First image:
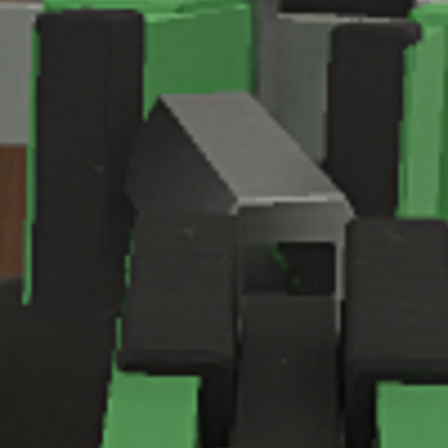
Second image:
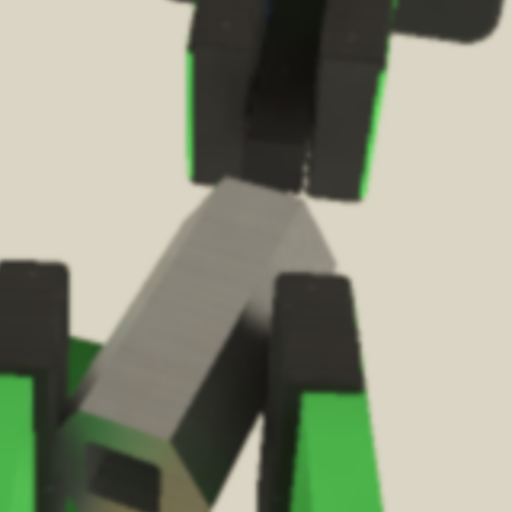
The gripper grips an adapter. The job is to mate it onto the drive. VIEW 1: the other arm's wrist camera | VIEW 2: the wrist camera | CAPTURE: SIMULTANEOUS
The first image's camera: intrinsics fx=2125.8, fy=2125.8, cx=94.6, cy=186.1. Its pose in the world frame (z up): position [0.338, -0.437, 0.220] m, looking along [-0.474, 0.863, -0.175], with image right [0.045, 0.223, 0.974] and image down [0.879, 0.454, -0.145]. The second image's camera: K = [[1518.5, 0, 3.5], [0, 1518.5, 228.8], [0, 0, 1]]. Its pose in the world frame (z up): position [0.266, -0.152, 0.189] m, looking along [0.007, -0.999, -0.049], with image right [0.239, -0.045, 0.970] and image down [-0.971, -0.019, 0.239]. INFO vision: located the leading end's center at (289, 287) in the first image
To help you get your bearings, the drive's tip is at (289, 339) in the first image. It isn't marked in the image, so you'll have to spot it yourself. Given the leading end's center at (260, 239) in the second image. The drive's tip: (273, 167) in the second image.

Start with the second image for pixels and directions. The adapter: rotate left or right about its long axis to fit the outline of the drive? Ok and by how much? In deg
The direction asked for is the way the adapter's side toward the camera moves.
0°
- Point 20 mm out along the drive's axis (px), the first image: (291, 251)
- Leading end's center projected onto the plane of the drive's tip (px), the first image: (288, 339)
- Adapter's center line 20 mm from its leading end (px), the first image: (232, 209)

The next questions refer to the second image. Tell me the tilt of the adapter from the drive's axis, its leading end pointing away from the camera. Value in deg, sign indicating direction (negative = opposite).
-1

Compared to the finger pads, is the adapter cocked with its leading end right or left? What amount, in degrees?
Right, 21°
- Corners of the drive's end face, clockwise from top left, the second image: (244, 139), (308, 146), (302, 195), (240, 188)
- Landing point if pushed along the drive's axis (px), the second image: (272, 167)
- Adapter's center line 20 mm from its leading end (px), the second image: (180, 378)

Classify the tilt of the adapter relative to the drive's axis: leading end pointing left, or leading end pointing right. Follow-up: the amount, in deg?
Right, 14°

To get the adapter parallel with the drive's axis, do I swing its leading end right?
No
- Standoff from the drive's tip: 11 mm

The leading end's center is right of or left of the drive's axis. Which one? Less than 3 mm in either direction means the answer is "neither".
neither
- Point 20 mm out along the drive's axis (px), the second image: (251, 301)
